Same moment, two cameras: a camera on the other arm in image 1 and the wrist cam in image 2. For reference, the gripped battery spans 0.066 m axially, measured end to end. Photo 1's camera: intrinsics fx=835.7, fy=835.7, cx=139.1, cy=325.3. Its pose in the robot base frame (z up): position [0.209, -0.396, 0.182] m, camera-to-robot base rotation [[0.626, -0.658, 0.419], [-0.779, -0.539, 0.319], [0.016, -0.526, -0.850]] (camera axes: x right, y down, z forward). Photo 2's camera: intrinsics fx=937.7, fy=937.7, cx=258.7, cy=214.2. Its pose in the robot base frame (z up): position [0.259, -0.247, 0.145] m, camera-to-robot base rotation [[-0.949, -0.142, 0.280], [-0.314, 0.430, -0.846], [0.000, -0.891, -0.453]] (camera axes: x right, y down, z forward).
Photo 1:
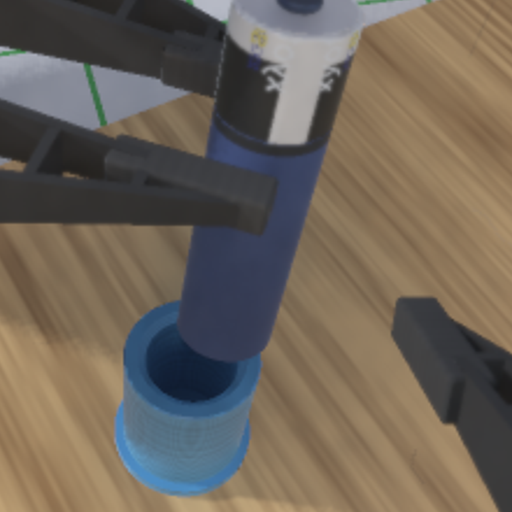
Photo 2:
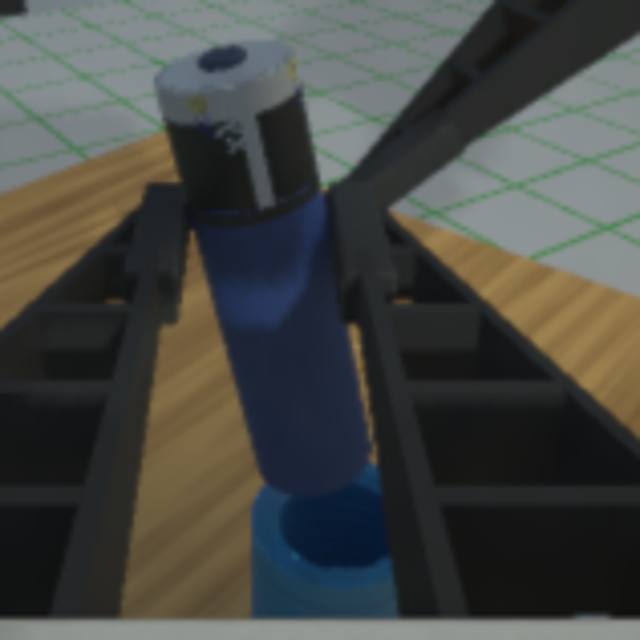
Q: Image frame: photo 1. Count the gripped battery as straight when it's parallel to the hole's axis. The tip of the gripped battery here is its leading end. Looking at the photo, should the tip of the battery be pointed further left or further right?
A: It should be pointed further right.
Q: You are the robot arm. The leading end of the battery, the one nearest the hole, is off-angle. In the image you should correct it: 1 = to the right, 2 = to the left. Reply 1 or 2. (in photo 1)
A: 1
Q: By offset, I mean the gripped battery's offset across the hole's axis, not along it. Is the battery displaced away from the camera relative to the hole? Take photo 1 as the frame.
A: Yes
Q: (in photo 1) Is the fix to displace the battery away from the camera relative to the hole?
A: No
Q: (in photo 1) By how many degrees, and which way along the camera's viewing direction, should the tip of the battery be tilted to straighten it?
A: 11.6° away from the camera
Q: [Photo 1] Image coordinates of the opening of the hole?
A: x=192, y=356
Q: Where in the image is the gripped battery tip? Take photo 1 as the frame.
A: x=223, y=326
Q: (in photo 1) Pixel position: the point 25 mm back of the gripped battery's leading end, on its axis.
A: x=246, y=228
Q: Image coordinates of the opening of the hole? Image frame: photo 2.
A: x=339, y=514
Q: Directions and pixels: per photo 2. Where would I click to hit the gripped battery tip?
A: x=314, y=455
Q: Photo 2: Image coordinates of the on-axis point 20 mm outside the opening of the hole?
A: x=344, y=413
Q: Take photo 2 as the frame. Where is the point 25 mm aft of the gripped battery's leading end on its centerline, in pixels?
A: x=284, y=324
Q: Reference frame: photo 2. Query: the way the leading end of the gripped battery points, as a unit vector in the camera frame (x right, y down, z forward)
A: [0.20, 0.87, 0.45]
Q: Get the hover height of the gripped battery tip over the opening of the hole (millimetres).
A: 8.0
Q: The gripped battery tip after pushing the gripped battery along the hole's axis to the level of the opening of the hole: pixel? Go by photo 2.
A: x=313, y=494
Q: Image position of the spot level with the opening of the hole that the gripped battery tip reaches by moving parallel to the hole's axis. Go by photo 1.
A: x=219, y=347
